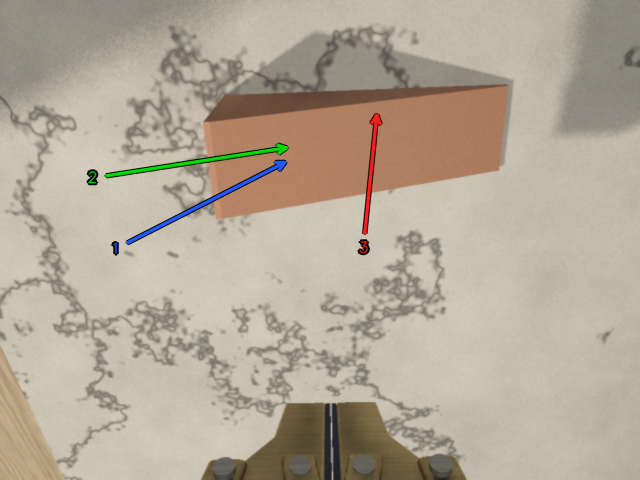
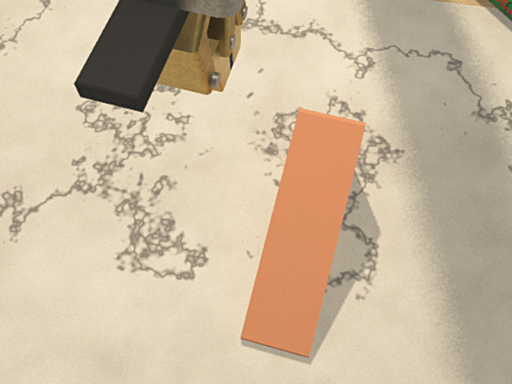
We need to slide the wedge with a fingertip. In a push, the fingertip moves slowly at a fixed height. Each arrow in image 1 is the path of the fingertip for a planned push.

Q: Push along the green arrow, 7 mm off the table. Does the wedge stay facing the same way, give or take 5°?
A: Yes
